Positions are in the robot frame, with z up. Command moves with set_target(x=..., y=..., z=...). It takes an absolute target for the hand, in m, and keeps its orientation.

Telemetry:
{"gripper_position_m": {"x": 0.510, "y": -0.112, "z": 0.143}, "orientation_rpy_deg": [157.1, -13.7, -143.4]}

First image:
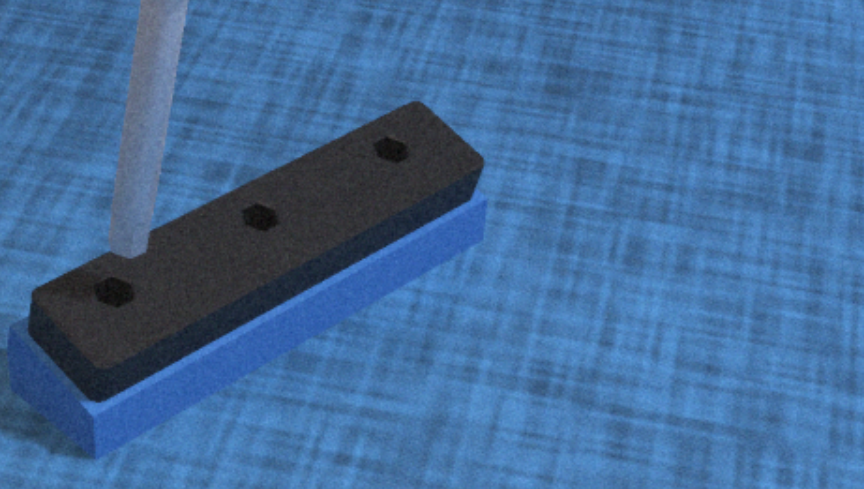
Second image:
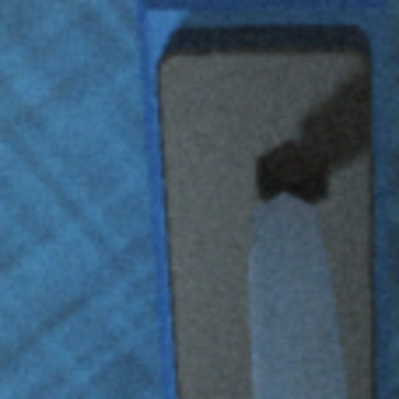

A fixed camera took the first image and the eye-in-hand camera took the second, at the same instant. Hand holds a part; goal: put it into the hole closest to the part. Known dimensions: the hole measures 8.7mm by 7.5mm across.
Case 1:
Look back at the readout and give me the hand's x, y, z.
{"x": 0.510, "y": -0.112, "z": 0.143}

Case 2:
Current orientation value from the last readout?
[157.1, -13.7, -143.4]
